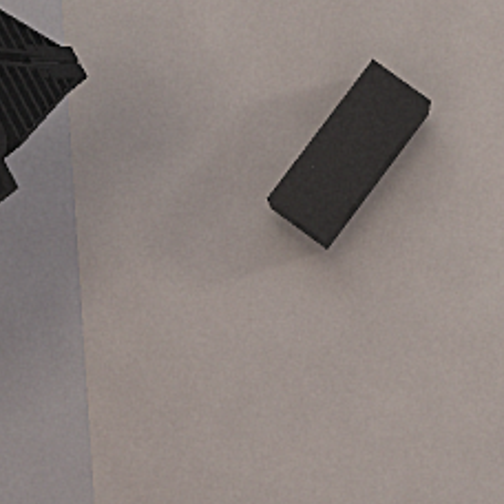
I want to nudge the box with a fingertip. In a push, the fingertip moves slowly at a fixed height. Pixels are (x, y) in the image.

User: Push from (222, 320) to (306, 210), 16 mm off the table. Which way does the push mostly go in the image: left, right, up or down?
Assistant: up

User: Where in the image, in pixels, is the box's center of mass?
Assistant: (349, 155)

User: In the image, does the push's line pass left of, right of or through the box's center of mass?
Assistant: Through it

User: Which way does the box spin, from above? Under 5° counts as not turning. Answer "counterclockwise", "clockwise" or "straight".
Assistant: straight
